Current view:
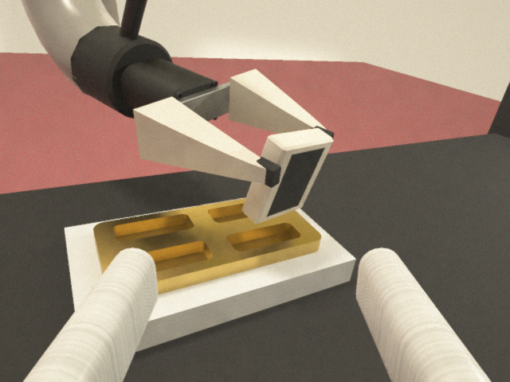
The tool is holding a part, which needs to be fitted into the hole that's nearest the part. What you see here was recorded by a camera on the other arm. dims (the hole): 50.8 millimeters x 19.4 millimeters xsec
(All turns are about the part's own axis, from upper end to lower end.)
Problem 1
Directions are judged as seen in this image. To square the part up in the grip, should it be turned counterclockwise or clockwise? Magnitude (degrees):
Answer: Counterclockwise, 9°
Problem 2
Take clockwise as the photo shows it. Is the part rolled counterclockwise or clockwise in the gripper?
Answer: Clockwise
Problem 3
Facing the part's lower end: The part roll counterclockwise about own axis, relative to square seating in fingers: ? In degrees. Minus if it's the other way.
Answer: +9
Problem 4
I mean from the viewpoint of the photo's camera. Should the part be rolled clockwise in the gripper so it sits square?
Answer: No
